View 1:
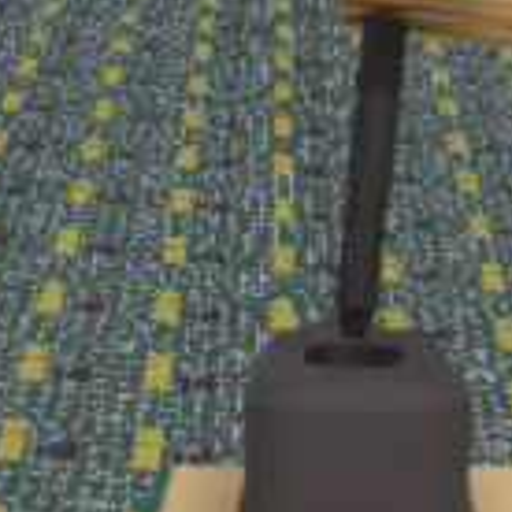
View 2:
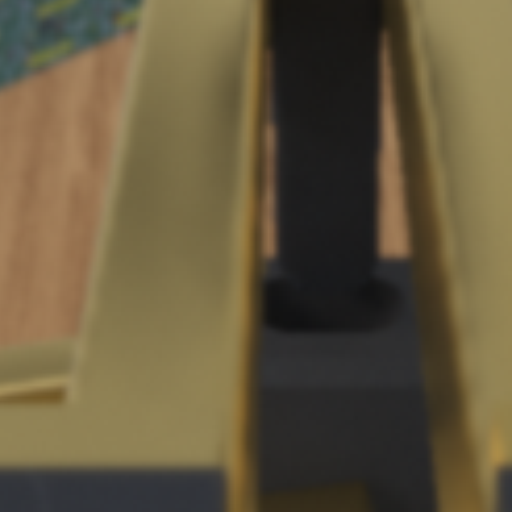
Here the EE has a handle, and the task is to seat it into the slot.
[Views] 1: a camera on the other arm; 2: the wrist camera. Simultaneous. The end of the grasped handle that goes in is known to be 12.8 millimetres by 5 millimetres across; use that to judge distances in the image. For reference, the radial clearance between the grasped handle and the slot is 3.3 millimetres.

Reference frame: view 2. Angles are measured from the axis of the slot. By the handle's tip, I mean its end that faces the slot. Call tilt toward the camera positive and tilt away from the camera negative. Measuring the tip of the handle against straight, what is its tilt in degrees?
-6°
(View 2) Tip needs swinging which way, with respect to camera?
Toward the camera.
